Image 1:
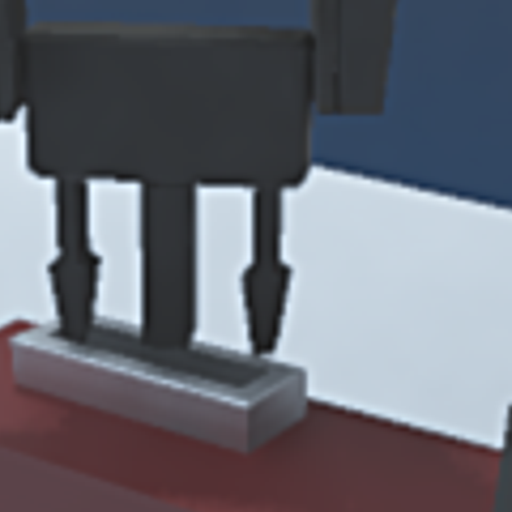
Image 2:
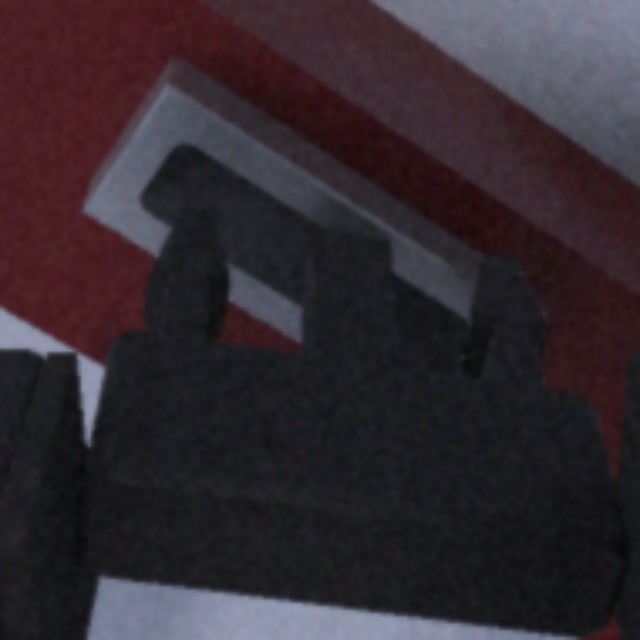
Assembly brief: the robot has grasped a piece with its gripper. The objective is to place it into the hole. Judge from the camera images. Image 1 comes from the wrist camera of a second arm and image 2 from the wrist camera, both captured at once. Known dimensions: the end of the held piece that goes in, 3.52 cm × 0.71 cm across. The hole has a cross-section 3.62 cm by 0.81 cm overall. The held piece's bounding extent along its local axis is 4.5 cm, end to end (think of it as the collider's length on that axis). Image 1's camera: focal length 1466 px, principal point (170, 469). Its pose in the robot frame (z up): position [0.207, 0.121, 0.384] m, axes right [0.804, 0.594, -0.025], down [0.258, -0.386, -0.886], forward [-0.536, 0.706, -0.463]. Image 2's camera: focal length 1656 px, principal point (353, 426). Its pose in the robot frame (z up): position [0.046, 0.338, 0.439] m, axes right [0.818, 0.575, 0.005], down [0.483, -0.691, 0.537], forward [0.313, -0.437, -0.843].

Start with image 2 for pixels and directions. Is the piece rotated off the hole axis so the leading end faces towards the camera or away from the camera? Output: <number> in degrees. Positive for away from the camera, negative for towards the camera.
-1
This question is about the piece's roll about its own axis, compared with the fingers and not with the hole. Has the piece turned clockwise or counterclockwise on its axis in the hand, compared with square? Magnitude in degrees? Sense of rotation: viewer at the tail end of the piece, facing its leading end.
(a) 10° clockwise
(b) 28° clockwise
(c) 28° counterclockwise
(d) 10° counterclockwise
a
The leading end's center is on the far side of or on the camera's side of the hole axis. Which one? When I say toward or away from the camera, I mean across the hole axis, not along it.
Camera's side
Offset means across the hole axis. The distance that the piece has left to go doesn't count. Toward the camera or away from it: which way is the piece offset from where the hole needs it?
Toward
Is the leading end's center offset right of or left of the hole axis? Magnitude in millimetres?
Right, 2.3 mm
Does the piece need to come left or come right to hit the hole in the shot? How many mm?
Left, 2.3 mm
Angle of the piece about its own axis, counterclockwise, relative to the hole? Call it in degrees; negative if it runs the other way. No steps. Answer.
+25
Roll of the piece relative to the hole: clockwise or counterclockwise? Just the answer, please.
Counterclockwise
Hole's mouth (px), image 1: (154, 352)
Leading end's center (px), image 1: (170, 339)
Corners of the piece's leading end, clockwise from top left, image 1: (72, 323), (280, 337), (273, 356), (60, 341)
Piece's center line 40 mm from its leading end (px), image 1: (166, 64)
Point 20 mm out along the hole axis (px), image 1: (150, 220)
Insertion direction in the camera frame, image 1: [0.02, 0.89, 0.46]
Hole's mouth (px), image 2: (321, 273)
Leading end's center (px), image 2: (346, 266)
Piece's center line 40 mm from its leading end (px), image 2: (353, 523)
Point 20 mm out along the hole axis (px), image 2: (318, 384)
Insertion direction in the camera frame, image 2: [0.00, -0.54, 0.84]
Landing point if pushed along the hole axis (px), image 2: (346, 259)
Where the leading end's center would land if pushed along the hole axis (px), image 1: (170, 347)
